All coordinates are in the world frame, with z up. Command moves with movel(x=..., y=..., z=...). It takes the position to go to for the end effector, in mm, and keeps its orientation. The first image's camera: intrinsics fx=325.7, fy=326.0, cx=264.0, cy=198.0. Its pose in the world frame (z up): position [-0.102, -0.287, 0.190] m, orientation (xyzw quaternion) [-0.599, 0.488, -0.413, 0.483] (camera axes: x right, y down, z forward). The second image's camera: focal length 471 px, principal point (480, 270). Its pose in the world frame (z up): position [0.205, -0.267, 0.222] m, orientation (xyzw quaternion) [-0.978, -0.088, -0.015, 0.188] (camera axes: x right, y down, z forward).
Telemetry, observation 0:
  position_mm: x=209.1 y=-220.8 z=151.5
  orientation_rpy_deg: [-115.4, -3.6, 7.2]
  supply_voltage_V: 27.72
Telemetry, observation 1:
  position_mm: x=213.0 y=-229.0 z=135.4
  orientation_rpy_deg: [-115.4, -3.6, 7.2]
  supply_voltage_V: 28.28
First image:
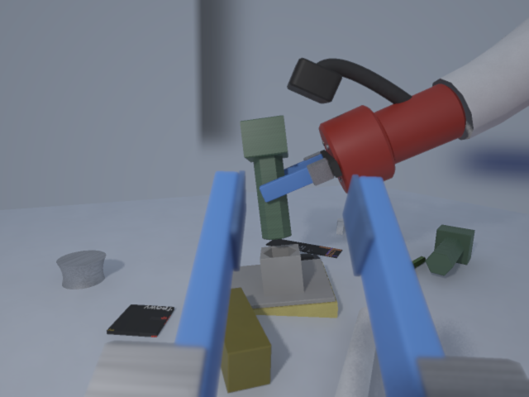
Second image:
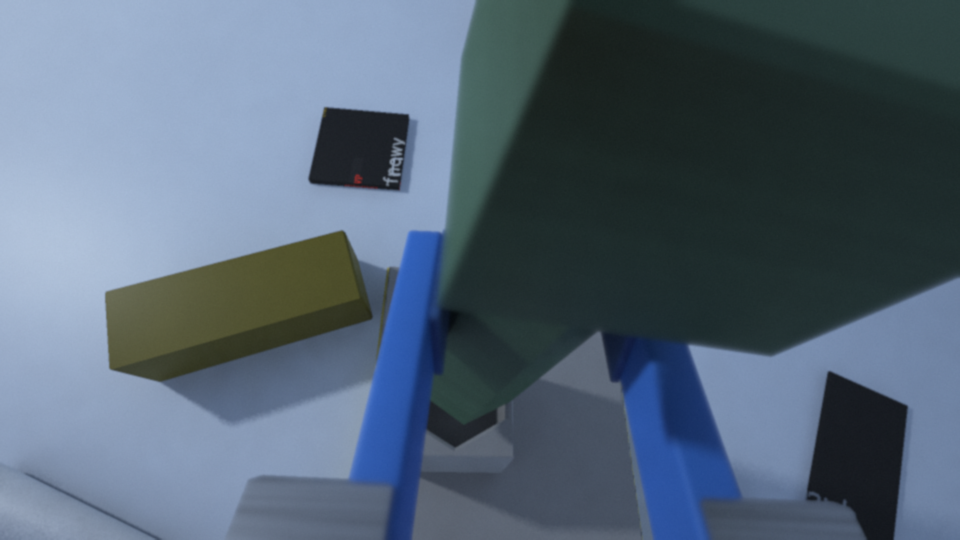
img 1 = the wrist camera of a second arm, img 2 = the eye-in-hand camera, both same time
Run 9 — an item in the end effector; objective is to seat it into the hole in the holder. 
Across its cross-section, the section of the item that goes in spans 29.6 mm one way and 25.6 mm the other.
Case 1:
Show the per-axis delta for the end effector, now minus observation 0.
x=3.9 y=-8.2 z=-16.1

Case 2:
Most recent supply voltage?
28.28 V

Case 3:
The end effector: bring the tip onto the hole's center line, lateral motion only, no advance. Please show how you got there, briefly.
Now at x=213.0 y=-229.0 z=135.4
Move by x=-1.9 y=-1.6 z=0.2
x: 213.0 - 1.9 = 211.1
y: -229.0 - 1.6 = -230.6
z: 135.4 + 0.2 = 135.6
=> movel(x=211.1, y=-230.6, z=135.6)
